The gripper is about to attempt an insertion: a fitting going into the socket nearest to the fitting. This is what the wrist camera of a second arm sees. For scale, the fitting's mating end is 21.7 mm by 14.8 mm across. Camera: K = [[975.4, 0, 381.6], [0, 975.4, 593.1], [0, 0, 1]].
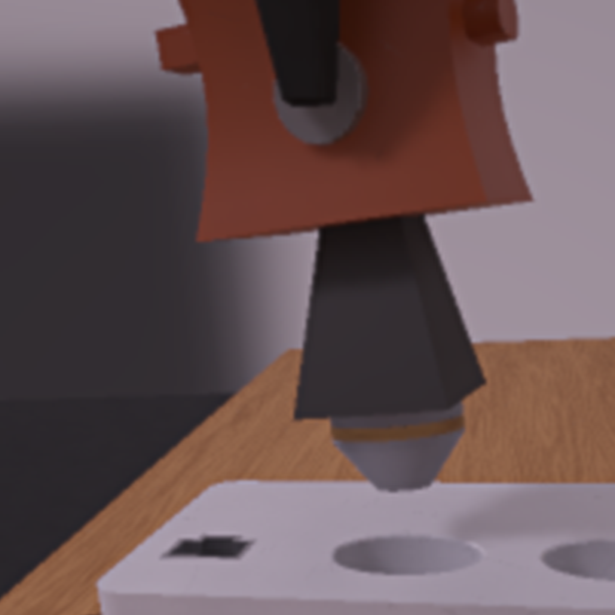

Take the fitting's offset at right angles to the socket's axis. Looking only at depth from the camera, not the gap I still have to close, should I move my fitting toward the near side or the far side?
Toward the near side.
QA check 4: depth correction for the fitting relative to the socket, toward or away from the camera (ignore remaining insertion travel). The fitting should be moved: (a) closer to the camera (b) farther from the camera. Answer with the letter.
a
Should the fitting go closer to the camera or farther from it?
Closer
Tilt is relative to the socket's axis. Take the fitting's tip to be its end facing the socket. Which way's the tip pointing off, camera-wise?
Toward the camera.
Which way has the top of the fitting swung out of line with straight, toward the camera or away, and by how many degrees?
Away from the camera, 4°
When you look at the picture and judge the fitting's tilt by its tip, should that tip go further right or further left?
The tip should go further left.
